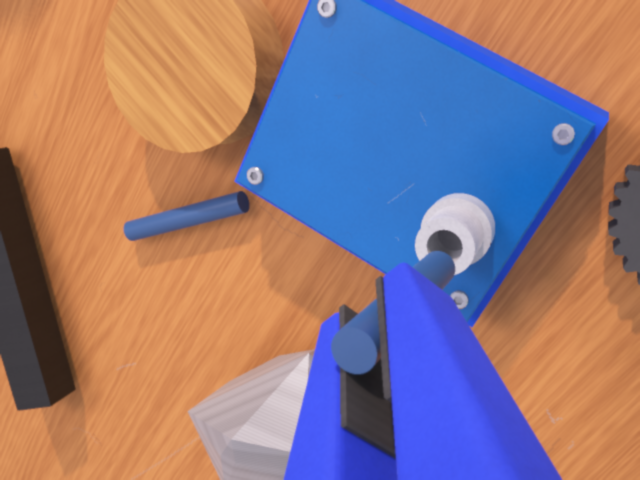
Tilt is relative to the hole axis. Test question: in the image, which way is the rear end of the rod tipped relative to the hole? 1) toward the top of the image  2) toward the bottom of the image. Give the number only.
1

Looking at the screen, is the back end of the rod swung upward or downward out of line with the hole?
upward

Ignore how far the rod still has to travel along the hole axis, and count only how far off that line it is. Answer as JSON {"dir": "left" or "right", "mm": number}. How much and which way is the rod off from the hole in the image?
{"dir": "right", "mm": 2.8}

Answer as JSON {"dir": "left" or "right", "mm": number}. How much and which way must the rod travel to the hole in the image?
{"dir": "left", "mm": 2.8}

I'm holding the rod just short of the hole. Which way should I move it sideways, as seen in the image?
Left.

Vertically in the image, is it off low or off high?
High

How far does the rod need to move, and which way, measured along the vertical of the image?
1.3 mm toward the bottom

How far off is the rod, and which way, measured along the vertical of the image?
1.3 mm toward the top

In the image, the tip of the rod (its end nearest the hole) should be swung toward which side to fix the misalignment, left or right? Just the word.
left

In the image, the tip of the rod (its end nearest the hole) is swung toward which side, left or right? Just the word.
right
